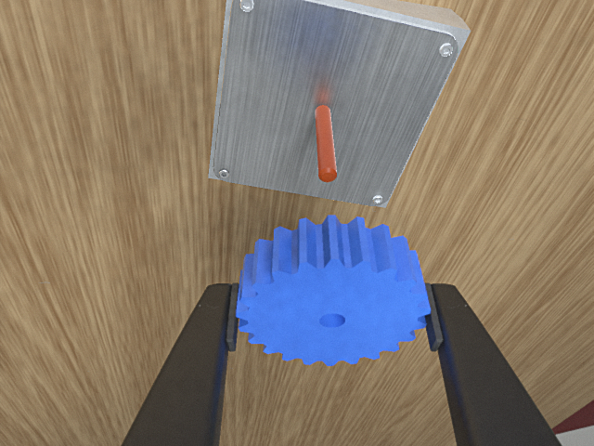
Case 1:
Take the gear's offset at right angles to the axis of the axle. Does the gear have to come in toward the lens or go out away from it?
in
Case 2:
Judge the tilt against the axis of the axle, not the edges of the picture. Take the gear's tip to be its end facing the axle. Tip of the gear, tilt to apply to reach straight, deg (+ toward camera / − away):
-2°
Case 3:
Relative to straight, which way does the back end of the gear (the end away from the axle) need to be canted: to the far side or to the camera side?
Camera side
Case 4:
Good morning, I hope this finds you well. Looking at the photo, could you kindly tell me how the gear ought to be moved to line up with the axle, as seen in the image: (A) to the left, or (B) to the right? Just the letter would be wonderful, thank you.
B
